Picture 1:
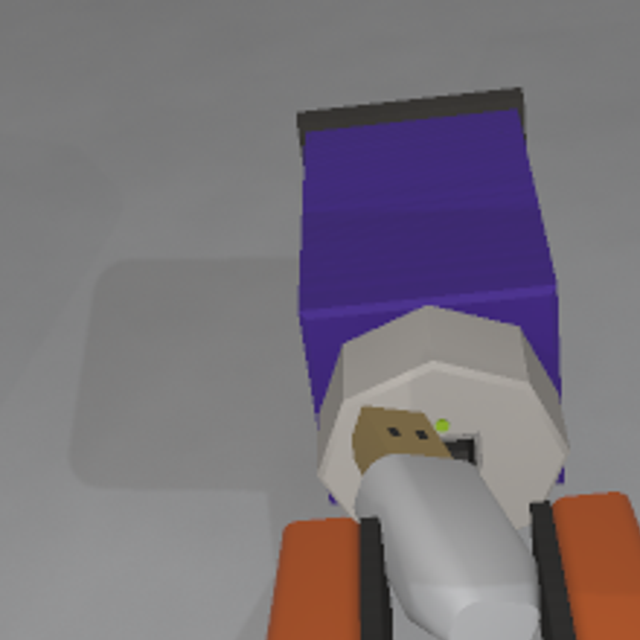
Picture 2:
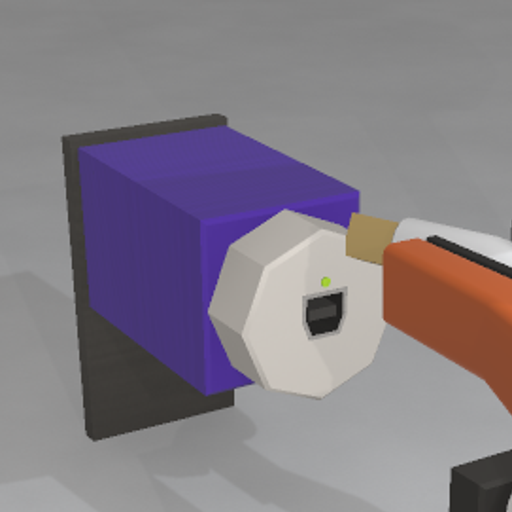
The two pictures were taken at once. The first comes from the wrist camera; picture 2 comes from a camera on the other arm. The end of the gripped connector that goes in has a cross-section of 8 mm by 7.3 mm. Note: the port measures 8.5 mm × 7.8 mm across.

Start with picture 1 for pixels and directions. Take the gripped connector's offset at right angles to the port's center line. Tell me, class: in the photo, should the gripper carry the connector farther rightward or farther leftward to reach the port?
It should carry it farther rightward.

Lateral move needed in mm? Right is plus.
7.7 mm

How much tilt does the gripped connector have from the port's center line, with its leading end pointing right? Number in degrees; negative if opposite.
-16

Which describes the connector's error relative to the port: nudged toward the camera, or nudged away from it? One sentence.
It's nudged toward the camera.

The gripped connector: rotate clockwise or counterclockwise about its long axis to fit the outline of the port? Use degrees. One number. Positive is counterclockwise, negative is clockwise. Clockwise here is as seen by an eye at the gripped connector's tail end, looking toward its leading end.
24

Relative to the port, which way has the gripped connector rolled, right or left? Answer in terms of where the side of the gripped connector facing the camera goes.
right

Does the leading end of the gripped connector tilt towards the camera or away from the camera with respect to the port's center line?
away
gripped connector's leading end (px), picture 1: (383, 434)
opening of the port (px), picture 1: (445, 462)
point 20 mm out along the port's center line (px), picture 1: (455, 561)
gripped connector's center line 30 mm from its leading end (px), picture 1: (472, 590)
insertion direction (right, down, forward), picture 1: [-0.01, -0.60, 0.80]
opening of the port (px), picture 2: (324, 314)
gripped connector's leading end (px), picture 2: (359, 237)
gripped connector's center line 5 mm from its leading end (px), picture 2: (381, 242)
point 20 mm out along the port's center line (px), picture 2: (382, 349)
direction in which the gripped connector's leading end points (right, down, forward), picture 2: [-0.75, -0.31, 0.58]
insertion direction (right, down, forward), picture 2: [-0.54, -0.45, 0.71]
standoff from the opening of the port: 2.18 cm
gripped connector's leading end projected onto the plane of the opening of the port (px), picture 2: (294, 203)
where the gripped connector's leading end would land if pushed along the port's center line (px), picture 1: (379, 331)
